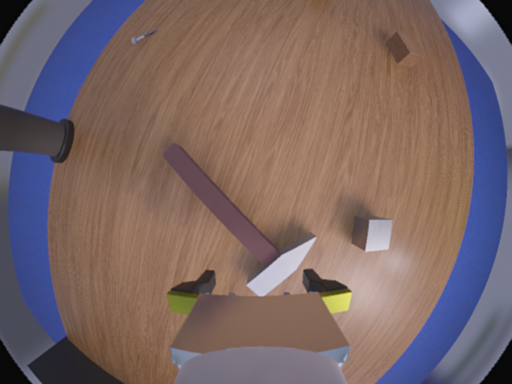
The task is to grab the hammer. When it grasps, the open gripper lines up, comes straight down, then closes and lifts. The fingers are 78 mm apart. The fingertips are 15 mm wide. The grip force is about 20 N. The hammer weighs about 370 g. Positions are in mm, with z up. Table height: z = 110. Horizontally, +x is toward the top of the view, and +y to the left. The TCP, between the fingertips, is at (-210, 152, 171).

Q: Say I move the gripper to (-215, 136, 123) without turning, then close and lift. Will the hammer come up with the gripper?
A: Yes.
